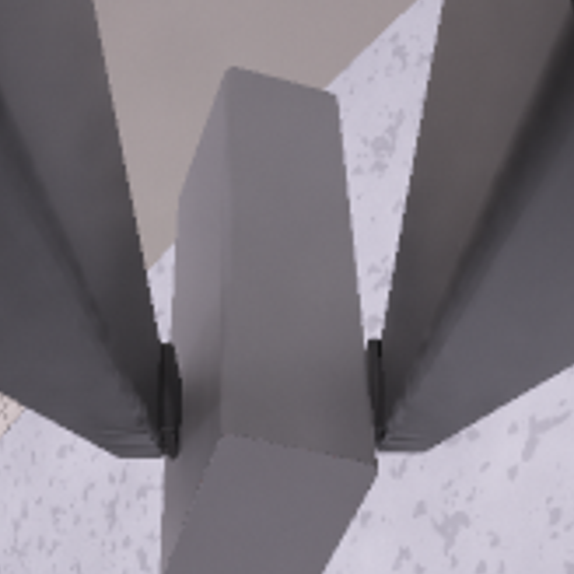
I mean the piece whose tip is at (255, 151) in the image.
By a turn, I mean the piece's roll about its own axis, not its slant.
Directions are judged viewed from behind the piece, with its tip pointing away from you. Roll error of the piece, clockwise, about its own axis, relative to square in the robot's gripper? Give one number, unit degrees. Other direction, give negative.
19

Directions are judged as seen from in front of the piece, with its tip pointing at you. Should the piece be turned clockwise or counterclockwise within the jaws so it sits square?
clockwise

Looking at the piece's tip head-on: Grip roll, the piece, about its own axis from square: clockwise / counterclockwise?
counterclockwise

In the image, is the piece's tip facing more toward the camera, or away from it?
away

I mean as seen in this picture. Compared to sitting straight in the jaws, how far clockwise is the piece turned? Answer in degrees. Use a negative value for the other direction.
19
